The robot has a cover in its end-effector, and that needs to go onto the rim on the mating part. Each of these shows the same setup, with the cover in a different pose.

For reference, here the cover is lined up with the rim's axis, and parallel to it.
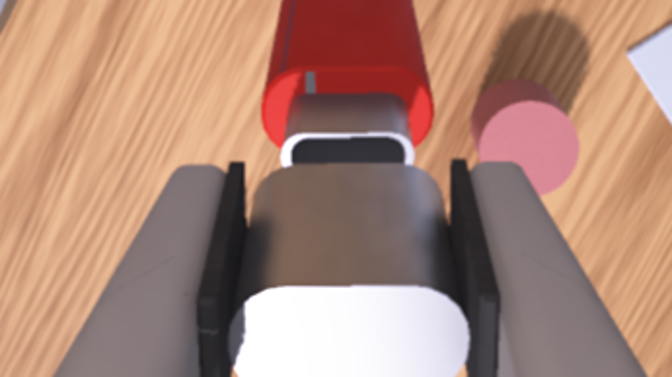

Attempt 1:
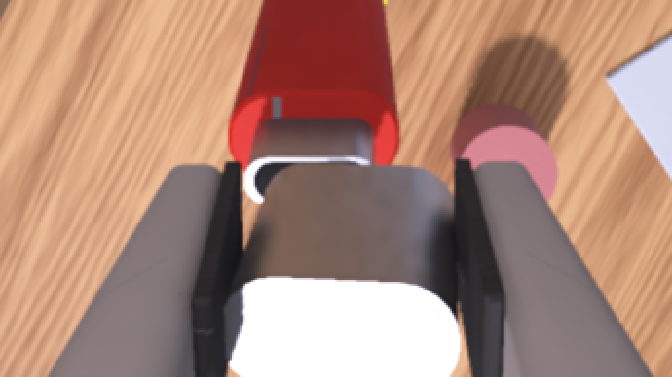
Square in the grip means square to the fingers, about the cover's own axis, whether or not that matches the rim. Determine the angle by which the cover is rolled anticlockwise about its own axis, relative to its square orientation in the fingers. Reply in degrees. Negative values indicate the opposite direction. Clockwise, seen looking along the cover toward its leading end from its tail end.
0

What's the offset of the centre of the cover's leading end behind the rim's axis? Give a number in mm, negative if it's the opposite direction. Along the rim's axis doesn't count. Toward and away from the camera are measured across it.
-3

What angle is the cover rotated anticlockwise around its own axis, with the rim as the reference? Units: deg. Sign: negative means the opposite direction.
0

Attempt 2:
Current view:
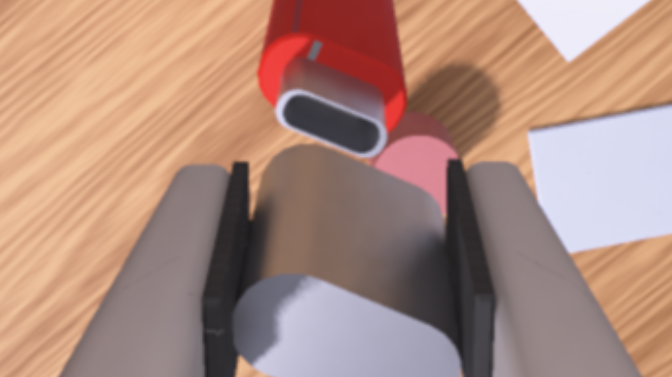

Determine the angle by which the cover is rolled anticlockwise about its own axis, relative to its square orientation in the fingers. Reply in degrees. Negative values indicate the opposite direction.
-26

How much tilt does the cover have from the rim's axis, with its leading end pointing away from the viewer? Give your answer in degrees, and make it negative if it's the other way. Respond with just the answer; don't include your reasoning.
-3

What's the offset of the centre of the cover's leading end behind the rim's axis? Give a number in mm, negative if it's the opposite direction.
-4

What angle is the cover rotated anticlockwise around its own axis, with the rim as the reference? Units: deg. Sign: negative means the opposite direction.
-2

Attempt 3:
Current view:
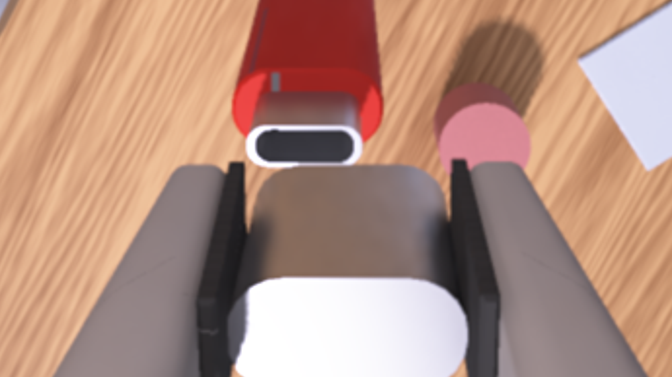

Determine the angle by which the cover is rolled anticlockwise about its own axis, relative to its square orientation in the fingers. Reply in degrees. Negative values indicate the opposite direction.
0

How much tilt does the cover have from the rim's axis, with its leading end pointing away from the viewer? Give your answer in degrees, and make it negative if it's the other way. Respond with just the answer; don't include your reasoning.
2

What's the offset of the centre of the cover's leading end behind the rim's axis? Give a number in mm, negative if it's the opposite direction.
-7

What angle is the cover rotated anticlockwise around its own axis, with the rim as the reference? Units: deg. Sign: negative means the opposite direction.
1

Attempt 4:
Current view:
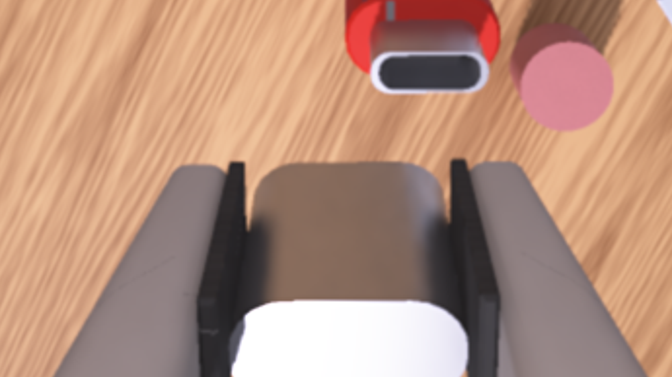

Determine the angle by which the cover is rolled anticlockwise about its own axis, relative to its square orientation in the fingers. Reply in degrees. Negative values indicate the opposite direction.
0

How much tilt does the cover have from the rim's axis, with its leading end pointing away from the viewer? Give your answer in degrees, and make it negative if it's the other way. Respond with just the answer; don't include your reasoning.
-3

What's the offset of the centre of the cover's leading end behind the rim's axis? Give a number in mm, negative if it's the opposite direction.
2

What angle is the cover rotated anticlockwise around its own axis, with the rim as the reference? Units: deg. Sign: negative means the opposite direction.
0

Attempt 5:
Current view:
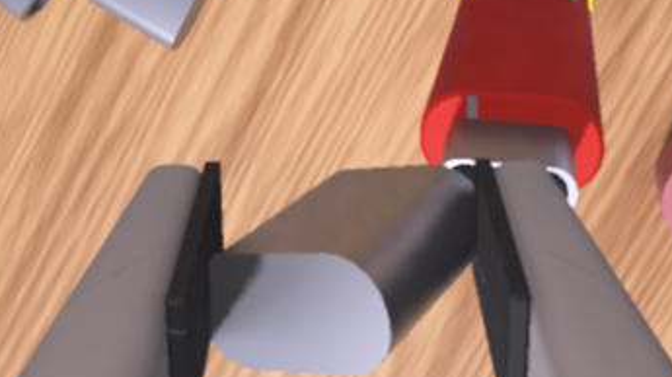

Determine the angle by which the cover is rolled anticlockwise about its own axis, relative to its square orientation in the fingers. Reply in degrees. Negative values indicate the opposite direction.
15

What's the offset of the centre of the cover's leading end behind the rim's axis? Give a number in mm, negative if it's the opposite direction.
2

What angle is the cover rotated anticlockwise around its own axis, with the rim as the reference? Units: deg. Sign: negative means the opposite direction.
16

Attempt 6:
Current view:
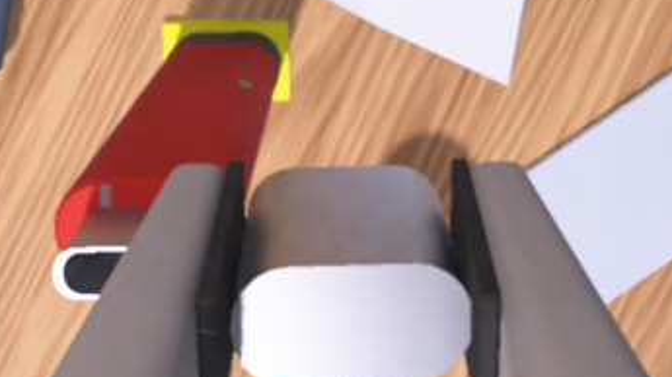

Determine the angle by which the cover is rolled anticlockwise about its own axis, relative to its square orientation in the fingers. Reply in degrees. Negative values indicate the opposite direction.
0

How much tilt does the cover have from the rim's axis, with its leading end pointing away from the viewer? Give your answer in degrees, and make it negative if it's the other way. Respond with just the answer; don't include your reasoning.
-1

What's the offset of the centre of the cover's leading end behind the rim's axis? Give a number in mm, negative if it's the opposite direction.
-16

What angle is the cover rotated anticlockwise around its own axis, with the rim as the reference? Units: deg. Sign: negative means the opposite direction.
0

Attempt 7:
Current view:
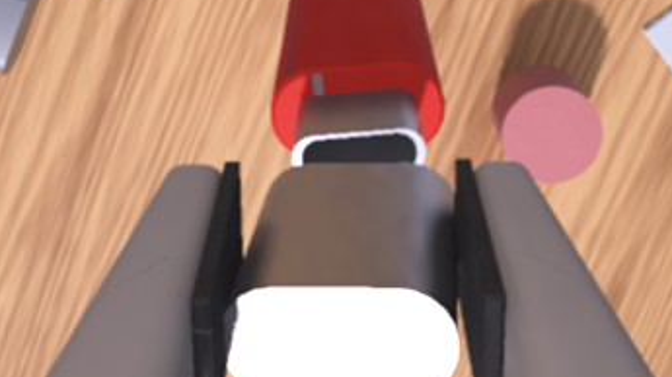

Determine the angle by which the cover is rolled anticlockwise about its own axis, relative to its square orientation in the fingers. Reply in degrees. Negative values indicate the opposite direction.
3

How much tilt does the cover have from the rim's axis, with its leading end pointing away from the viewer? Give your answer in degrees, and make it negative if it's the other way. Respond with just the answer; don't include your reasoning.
-1

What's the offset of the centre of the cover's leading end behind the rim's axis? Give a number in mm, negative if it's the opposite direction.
0

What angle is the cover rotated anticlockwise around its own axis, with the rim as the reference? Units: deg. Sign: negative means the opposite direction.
-1
